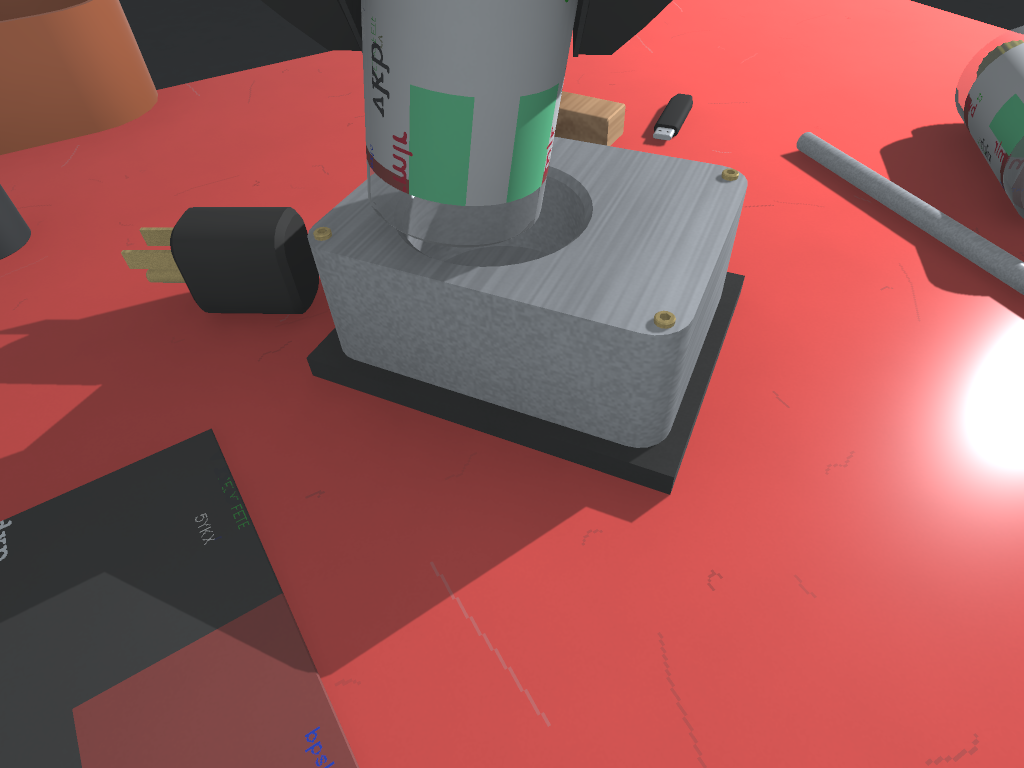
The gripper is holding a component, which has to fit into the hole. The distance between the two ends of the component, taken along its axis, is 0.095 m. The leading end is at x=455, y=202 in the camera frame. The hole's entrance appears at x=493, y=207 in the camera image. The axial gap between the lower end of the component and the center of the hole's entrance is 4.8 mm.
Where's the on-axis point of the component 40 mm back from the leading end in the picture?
x=467, y=38
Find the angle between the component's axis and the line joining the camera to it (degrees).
60°
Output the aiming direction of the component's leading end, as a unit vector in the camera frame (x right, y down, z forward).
[-0.13, 0.69, 0.71]
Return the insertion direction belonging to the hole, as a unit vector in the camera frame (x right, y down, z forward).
[0.04, 0.69, 0.72]
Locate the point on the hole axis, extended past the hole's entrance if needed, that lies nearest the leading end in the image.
x=492, y=191
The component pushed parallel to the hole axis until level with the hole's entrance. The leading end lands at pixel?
x=457, y=218
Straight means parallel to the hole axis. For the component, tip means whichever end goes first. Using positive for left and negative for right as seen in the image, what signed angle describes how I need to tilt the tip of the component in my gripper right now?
-10°
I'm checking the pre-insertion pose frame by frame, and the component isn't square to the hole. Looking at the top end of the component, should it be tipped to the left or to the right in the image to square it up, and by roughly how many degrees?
To the left, about 10°
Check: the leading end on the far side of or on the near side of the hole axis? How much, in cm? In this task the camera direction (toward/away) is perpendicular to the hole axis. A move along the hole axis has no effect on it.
Near side, 0.4 cm
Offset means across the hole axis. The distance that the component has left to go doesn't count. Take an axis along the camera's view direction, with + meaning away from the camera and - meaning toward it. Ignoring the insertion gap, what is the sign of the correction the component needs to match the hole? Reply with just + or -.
+
